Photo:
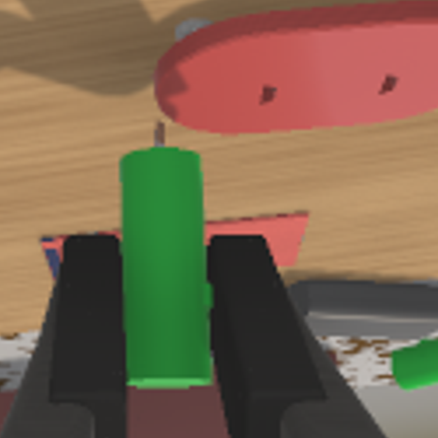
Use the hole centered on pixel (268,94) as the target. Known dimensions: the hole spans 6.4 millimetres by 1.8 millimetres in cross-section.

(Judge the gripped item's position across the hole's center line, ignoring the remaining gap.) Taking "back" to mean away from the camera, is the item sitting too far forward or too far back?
too far back
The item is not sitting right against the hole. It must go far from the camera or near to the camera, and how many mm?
Near to the camera, by 4.2 mm.
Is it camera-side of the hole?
No.
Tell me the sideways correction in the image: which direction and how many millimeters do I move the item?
Right, 15.5 mm
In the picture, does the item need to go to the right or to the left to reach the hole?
It needs to go to the right.
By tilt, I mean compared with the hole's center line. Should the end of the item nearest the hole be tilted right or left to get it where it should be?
left
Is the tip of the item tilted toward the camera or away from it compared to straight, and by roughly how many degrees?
Toward the camera, 6°
